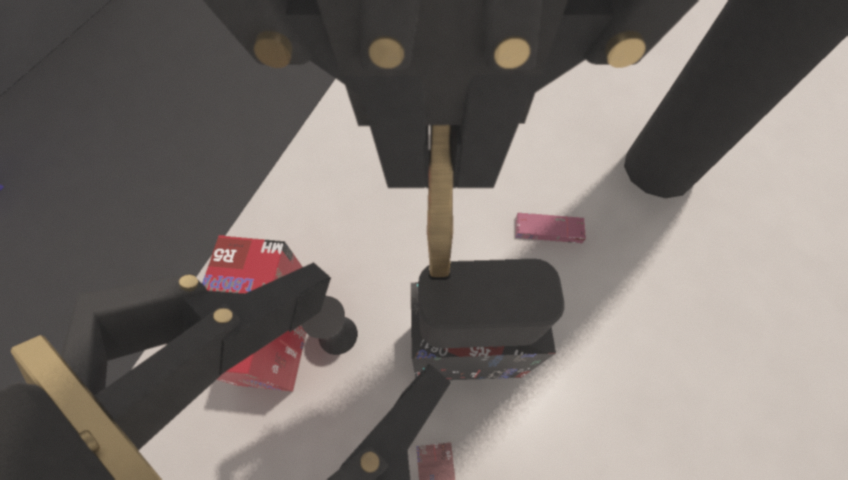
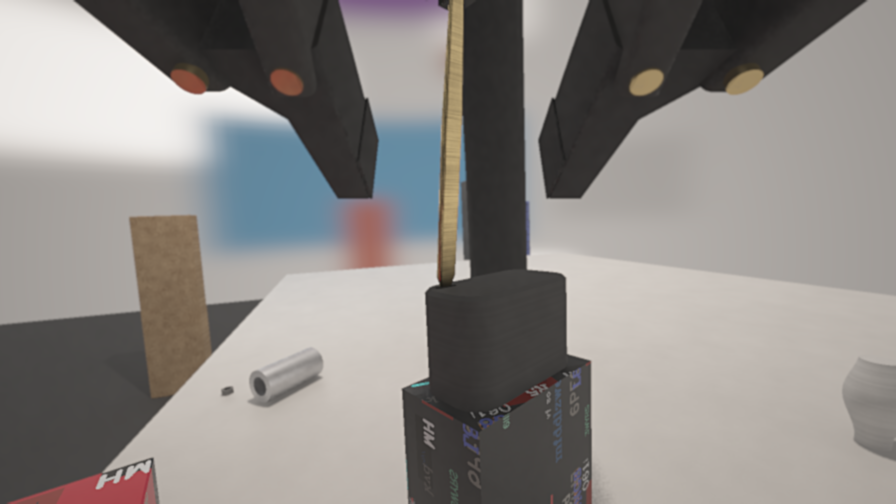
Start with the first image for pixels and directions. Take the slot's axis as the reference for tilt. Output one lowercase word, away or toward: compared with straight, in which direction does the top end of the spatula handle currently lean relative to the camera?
toward
